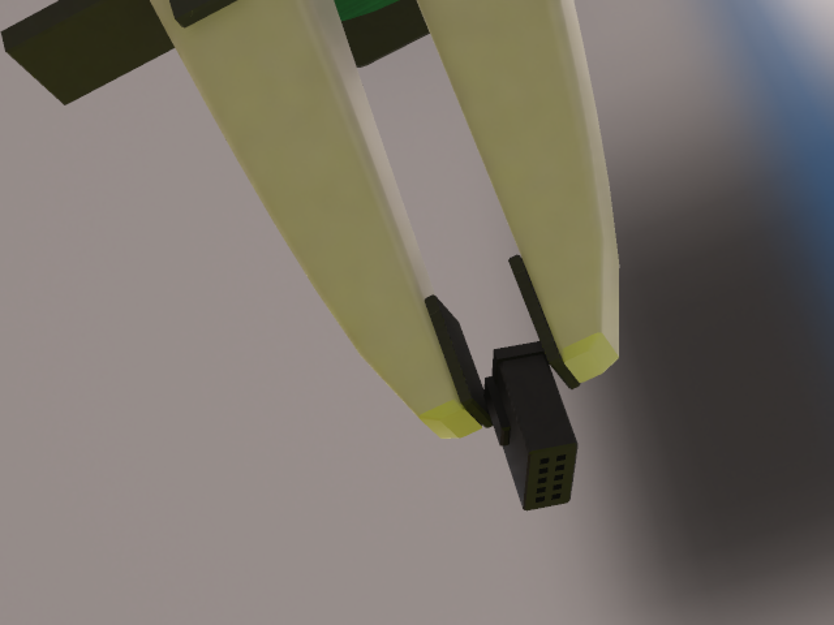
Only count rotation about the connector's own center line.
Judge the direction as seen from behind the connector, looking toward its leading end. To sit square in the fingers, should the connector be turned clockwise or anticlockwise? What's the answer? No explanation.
clockwise
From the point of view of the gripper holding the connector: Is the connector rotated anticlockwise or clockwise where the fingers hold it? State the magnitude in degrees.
25° anticlockwise
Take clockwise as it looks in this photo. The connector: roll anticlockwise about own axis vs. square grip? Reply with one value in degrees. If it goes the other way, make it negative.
-25
